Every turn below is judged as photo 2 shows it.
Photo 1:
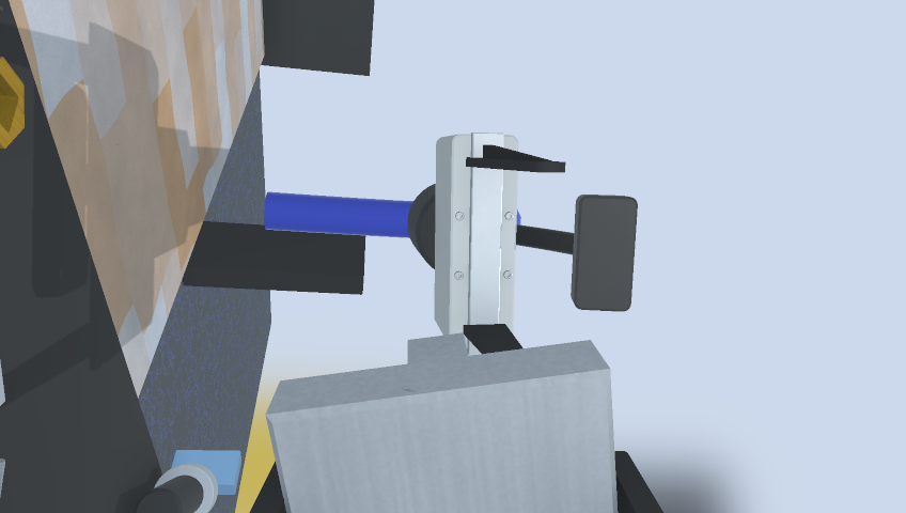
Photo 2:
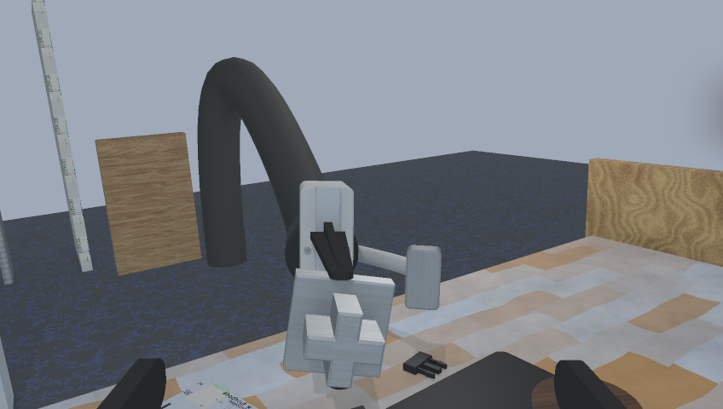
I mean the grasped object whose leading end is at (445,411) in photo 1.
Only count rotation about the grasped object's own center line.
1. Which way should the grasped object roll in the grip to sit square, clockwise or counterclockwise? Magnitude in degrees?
8° counterclockwise
